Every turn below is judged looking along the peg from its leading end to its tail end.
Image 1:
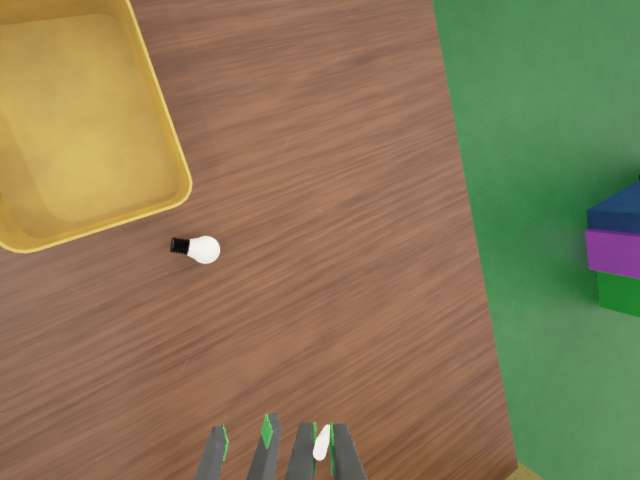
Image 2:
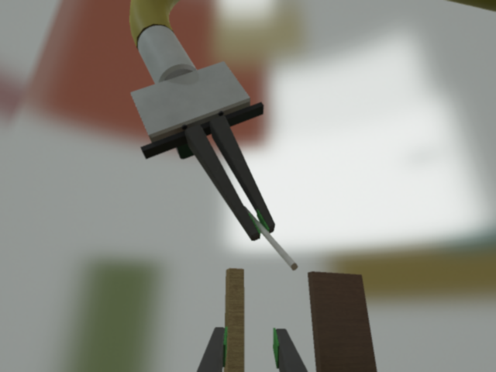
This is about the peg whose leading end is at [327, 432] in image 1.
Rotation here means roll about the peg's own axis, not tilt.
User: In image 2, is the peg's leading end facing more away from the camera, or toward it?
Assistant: Toward

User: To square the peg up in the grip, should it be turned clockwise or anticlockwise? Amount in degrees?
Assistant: Clockwise, 13.7 degrees
